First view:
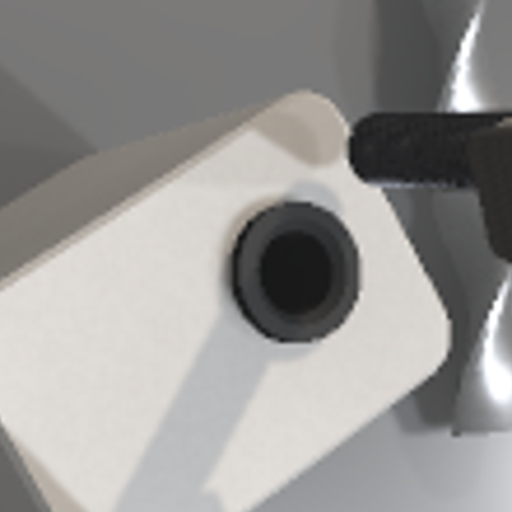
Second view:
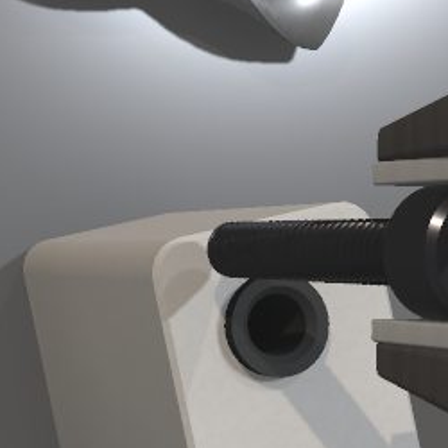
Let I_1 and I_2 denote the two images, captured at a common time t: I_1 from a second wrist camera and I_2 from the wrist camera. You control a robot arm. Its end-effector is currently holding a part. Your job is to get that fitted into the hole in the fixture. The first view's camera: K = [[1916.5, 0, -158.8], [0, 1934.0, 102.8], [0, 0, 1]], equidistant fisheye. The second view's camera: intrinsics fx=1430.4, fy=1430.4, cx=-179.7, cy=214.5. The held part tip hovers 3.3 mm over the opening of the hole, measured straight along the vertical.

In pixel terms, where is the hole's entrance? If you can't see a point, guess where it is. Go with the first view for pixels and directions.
(301, 271)
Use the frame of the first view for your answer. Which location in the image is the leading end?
(375, 149)
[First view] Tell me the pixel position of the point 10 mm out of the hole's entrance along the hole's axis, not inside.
(364, 263)
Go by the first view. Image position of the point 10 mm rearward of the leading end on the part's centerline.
(446, 150)
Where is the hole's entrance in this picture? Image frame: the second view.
(280, 325)
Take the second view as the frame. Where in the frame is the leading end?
(230, 249)
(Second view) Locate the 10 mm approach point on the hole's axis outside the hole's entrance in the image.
(328, 330)
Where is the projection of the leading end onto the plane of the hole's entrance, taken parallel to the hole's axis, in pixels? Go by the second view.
(216, 249)
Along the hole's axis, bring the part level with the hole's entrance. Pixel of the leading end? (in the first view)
(355, 154)
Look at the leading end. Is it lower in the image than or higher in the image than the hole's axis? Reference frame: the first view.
higher
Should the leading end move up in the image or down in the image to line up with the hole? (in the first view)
down
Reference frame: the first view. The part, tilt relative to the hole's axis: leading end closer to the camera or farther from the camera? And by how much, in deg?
closer, 1°
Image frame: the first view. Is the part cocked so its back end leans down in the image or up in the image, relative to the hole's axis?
down
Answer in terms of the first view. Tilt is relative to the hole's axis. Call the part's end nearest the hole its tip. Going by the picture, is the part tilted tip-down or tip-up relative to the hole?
tip-up
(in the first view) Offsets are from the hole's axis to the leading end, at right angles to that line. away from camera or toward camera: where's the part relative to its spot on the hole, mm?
away from camera, 6.9 mm
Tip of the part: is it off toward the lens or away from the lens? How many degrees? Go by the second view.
Toward the lens, 7°
